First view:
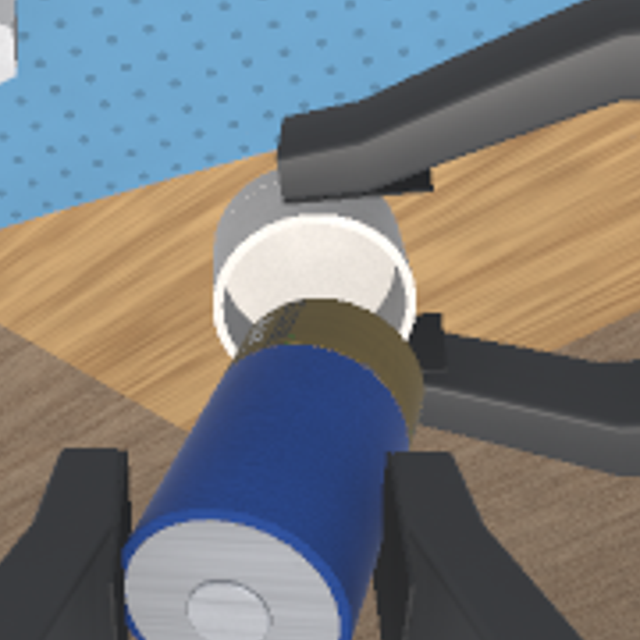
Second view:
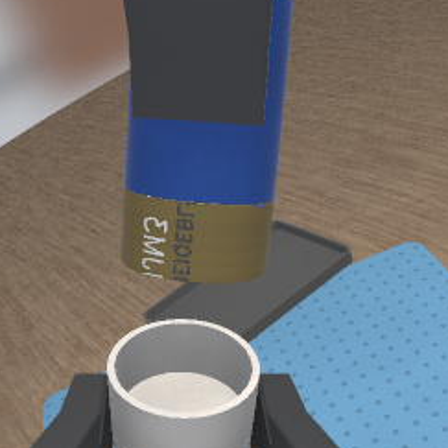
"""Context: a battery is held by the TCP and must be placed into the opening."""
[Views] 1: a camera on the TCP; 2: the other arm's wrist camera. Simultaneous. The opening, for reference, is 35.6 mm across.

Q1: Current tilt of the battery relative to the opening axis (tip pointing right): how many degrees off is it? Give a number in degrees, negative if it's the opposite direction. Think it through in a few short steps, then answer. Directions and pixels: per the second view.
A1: Tip at [193, 263]
30 mm back along its center line: [203, 132]
If it were straight, that would be at [197, 139]
The difference has a component of 6.9 px right
At about 4.8 px/mm, that's 6.9 / 4.8 = 1.4 mm
Its tail end leans asin(1.4 / 30) = 3° that way, so its tip points left
Final answer: -3

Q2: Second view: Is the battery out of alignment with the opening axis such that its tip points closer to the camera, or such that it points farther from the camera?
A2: closer
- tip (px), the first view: [329, 383]
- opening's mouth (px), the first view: [315, 307]
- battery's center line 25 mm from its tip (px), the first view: [295, 463]
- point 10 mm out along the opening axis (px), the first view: [318, 332]
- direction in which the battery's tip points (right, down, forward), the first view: [0.28, -0.59, 0.76]
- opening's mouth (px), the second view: [183, 364]
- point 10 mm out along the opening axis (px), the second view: [184, 333]
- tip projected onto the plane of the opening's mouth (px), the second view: [189, 366]
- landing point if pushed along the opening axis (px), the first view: [318, 299]

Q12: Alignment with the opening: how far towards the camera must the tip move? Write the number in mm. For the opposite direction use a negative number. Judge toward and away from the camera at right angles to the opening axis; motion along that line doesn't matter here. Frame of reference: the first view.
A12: -1.6

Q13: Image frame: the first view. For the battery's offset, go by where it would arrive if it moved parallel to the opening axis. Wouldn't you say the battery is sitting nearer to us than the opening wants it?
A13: Yes
